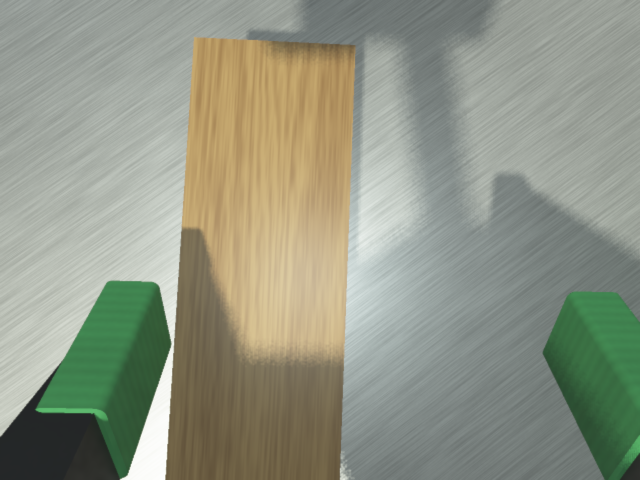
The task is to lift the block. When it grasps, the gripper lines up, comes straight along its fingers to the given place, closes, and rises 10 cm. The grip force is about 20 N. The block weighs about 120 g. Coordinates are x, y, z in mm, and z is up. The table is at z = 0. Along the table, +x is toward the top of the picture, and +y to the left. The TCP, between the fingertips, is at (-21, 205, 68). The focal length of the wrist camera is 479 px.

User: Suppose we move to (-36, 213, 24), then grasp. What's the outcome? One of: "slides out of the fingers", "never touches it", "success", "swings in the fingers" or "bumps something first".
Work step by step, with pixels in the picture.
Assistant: Open fingertips: (180, 356) and (447, 362)
Their height above the table: 24 mm
Way in: clear.
The fingers overlap it by 36 mm from their tips.
Width at the pads: 41 mm
Once gripped, the pads press on it head-on.
Weight: about 120 g
Center of mass: (272, 260)
The pads can hold that.
Answer: success

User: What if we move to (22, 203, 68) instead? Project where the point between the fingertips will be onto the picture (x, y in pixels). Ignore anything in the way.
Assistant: (366, 102)
